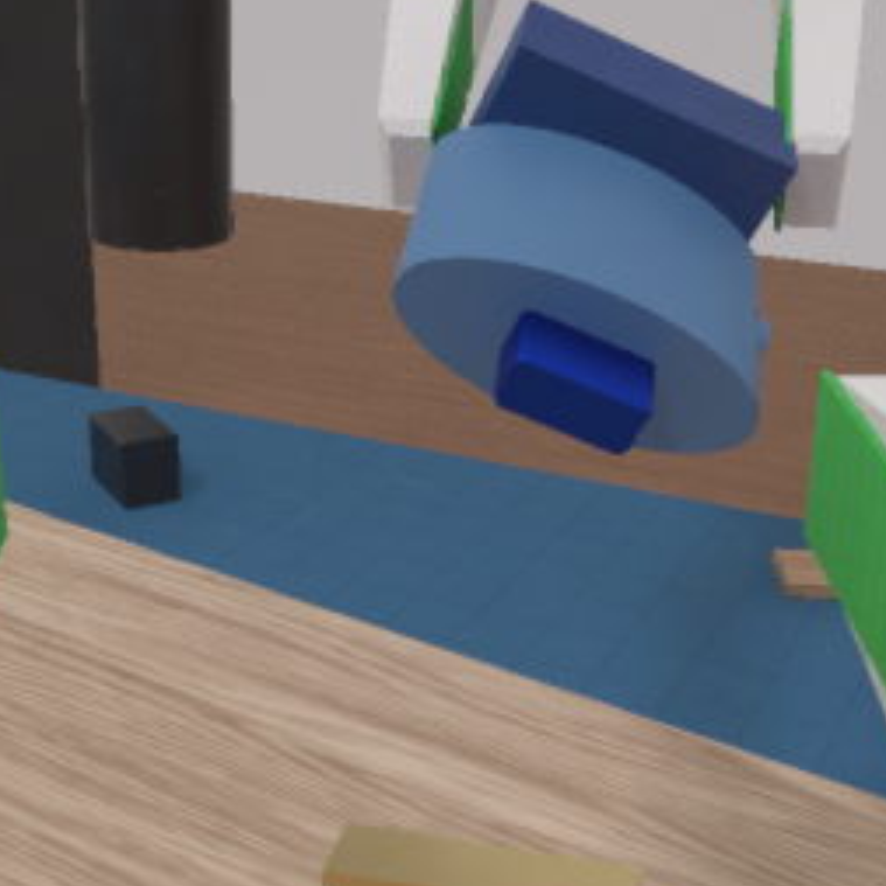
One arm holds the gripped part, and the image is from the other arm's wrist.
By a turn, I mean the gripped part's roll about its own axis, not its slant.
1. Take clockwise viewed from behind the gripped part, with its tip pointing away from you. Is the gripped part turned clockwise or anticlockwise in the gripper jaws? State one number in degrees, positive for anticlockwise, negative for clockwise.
24
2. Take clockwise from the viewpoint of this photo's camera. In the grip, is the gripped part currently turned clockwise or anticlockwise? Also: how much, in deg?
Clockwise, 24°
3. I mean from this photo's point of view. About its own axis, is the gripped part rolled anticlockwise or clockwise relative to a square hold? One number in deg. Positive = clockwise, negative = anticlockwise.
24
